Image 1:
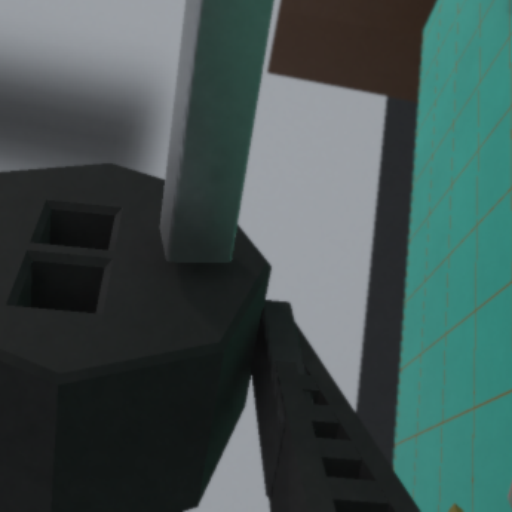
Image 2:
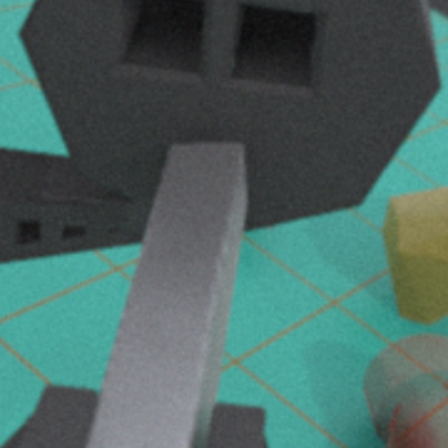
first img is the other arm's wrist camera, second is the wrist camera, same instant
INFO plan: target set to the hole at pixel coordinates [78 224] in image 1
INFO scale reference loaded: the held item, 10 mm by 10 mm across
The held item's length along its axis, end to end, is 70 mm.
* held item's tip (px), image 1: [194, 243]
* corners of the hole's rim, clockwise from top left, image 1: [51, 203], [115, 210], [108, 246], [38, 239]
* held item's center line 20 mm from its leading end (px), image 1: [210, 125]
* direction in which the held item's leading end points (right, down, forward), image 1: [-0.12, 0.91, 0.39]
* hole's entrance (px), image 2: [273, 49]
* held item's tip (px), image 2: [209, 175]
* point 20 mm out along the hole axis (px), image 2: [263, 116]
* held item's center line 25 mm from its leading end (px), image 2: [186, 277]
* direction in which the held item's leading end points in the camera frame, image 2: [-0.02, -0.45, 0.89]
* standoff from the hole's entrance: 3 mm
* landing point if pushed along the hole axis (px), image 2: [211, 165]
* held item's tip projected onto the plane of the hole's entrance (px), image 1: [192, 259]
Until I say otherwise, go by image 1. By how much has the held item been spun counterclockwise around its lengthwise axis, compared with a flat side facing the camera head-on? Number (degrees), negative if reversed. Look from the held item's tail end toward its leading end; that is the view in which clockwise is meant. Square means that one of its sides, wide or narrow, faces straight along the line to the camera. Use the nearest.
13
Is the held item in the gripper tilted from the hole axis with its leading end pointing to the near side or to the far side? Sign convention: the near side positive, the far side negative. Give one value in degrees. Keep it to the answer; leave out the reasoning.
0
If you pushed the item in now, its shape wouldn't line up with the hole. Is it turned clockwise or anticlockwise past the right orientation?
It's turned anticlockwise past it.
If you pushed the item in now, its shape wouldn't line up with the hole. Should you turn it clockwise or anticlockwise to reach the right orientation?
Turn it clockwise.
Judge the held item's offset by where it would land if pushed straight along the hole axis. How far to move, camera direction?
7 mm away from the camera.
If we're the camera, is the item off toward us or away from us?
toward us
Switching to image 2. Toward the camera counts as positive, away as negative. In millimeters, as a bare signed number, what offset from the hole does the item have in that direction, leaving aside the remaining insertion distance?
-19
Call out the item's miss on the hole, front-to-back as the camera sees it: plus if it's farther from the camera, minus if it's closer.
+19 mm
